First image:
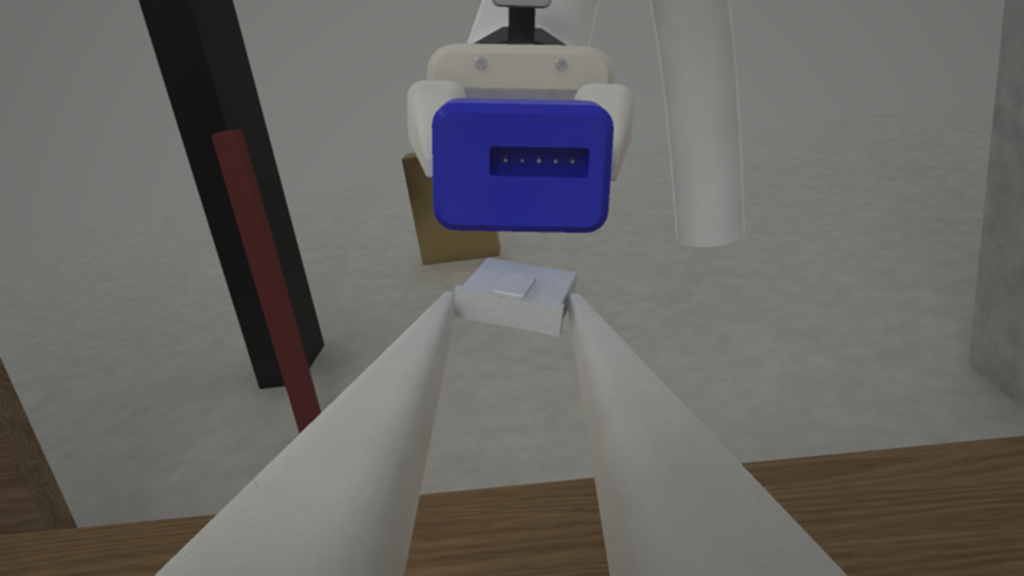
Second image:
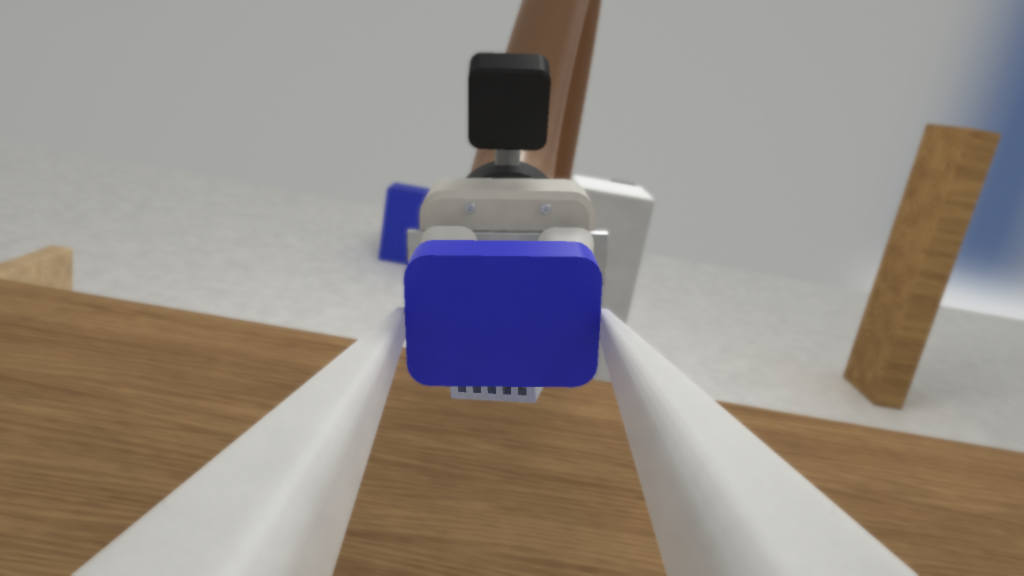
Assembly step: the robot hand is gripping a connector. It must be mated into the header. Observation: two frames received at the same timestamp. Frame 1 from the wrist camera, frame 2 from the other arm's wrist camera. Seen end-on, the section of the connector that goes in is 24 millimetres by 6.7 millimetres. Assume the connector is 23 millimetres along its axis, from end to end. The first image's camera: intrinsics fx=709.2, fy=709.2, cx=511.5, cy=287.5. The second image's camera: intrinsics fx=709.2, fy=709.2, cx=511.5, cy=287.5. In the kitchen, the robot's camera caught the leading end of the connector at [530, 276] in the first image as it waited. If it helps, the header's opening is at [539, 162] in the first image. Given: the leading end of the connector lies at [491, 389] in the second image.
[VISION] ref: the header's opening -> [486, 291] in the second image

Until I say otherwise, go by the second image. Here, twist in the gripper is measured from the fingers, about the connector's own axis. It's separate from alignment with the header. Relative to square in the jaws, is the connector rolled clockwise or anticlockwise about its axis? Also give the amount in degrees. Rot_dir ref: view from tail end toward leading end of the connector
Clockwise, 4°
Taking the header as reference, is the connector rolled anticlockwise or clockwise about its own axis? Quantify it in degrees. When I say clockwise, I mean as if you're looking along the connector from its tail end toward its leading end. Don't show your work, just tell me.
Clockwise, 4°
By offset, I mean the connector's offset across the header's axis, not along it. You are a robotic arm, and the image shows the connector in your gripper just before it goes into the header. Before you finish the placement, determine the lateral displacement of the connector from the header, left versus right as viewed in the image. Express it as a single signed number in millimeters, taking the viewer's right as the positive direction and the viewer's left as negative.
+2.9 mm
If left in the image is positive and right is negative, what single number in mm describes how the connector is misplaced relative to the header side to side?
-2.9 mm
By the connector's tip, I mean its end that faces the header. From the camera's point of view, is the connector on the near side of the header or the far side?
The far side.
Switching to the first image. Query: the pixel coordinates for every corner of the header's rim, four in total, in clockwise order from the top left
[489, 146], [589, 147], [588, 177], [489, 176]
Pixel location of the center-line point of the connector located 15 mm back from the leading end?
[515, 298]
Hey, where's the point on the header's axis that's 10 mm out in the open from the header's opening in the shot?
[540, 169]
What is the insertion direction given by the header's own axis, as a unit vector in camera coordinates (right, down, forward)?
[0.01, -0.33, 0.94]
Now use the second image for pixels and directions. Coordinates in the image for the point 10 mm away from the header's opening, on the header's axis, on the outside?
[487, 279]
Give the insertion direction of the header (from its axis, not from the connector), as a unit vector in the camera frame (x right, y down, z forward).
[0.01, 0.31, -0.95]
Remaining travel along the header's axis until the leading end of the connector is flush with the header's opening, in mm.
3.2 mm
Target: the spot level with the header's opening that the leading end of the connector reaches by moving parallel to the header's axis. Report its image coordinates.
[491, 395]
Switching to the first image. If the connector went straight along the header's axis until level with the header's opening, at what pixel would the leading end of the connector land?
[530, 272]
